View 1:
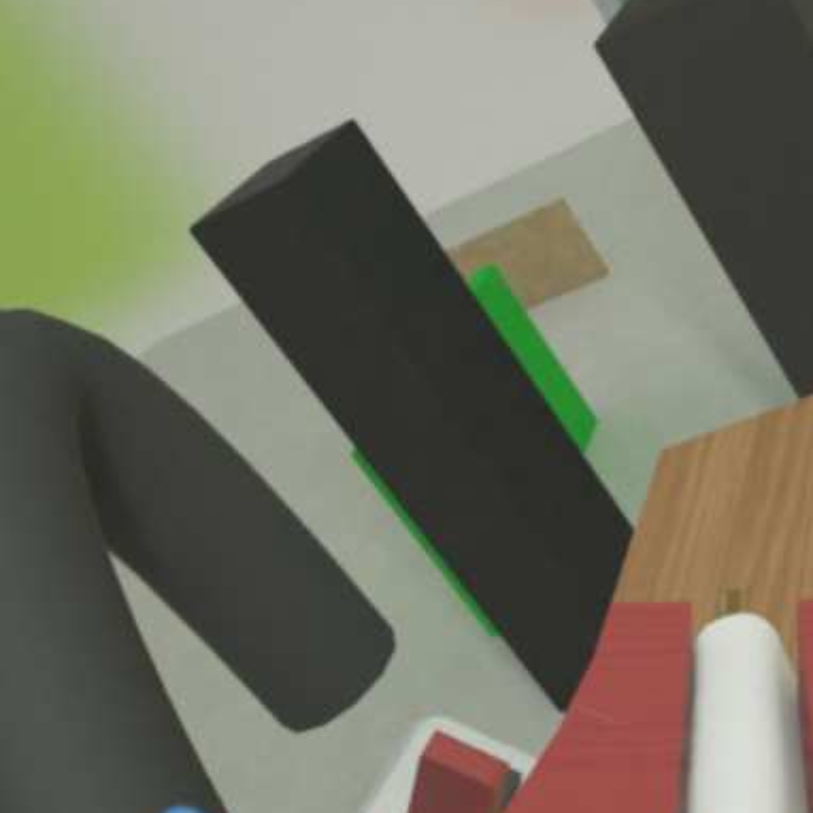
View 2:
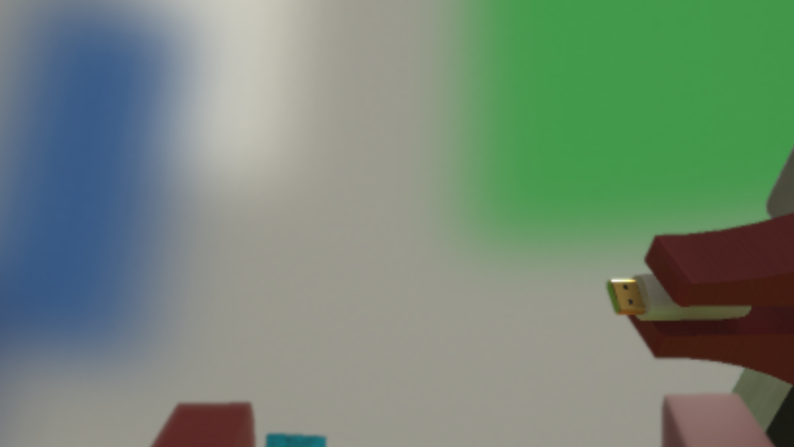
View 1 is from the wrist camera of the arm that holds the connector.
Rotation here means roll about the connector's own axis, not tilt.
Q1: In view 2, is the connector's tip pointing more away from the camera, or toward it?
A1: toward
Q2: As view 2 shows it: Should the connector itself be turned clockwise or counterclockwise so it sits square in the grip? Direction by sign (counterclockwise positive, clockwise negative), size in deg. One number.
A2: 20.5
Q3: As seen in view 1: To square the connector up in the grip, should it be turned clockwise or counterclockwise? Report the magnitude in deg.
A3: 20.5° clockwise
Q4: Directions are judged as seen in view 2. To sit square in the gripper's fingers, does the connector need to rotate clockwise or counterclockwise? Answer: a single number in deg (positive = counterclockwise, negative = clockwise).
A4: 20.5
